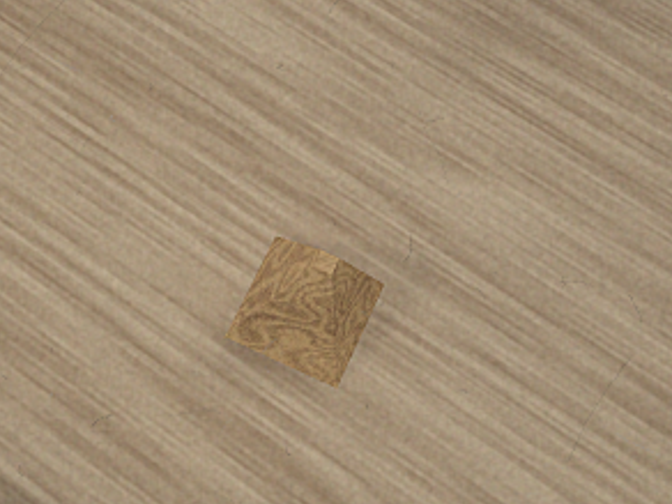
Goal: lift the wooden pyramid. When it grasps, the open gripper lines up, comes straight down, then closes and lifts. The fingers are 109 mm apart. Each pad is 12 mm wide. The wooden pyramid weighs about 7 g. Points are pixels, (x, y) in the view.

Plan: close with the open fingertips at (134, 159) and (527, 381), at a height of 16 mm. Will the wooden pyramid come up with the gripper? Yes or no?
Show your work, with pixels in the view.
Way in: clear.
The fingers overlap it by 14 mm from their tips.
Width at the pads: 16 mm
Once gripped, the pads press on it about 25° from head-on.
Weight: about 7 g
Center of mass: (310, 298), 4 mm horizontally from the middle of where it's gripped
The pads can hold that.
Answer: Yes
